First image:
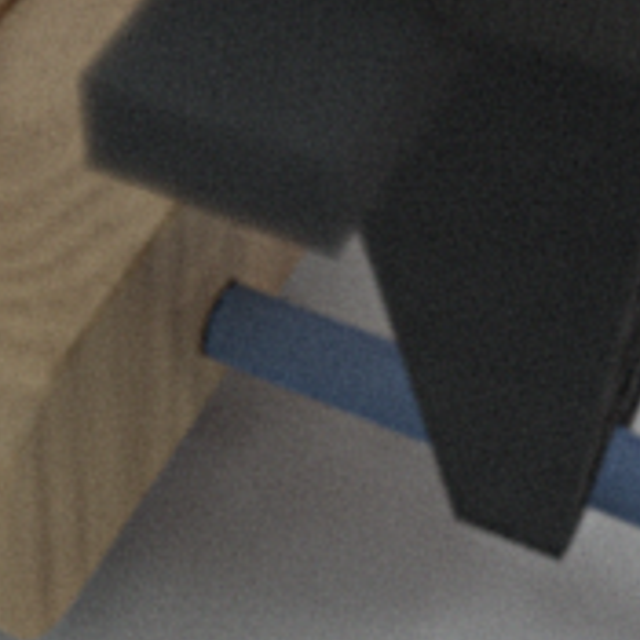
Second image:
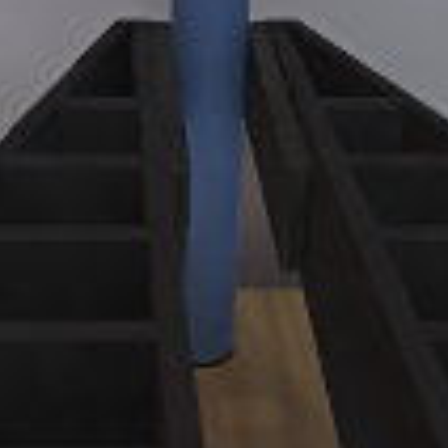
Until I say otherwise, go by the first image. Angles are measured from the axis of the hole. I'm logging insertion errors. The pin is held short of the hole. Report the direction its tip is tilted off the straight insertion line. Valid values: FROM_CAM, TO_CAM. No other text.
FROM_CAM

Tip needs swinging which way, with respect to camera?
Toward the camera.

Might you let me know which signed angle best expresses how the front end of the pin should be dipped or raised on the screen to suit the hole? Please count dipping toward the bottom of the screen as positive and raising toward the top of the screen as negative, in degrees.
-2°
